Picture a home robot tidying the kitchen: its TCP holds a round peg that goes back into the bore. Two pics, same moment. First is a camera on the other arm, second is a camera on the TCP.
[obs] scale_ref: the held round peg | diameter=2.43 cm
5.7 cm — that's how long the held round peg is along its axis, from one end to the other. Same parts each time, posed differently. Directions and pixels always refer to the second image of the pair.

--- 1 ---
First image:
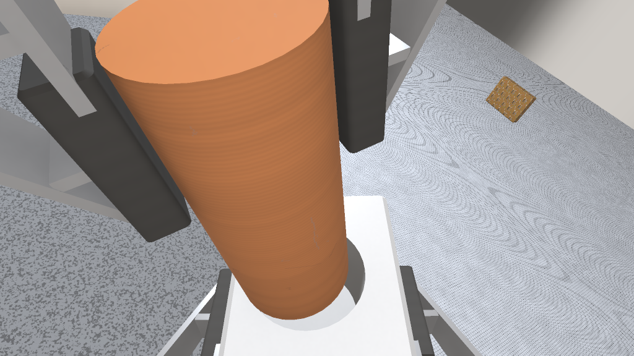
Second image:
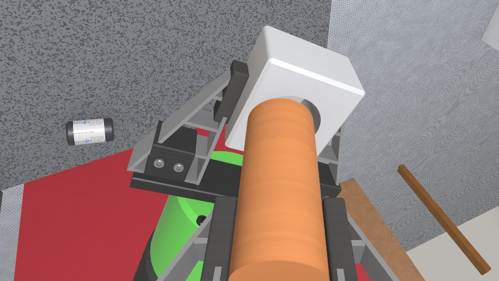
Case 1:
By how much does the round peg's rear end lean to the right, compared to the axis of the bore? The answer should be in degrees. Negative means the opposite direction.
-6.2
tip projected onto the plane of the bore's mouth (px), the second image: (279, 121)

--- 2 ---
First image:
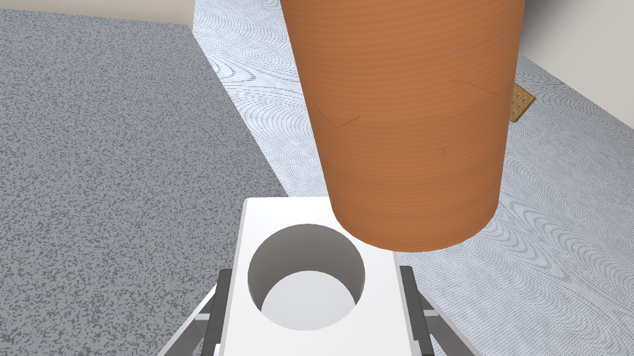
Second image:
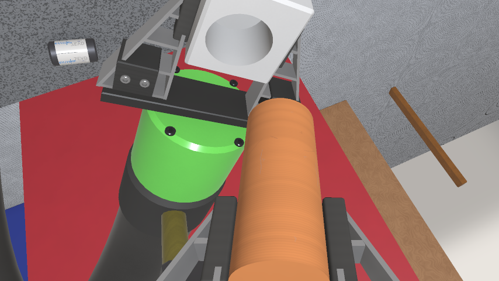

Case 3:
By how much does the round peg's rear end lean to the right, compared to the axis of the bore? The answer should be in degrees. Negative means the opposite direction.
-6.2
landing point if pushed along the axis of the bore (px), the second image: (272, 60)
